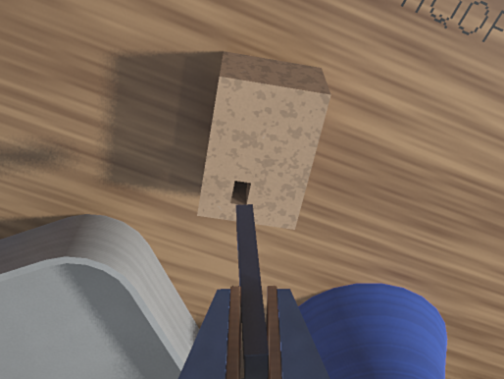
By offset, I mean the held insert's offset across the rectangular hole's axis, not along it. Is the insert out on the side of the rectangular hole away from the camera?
No
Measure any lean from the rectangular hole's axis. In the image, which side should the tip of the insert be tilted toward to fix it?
Right
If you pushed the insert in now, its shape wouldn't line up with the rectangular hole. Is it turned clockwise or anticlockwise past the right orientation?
It's turned anticlockwise past it.
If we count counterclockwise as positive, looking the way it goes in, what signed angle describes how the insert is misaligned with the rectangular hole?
10°
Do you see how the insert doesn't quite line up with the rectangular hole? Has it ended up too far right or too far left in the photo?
It's ended up too far right.
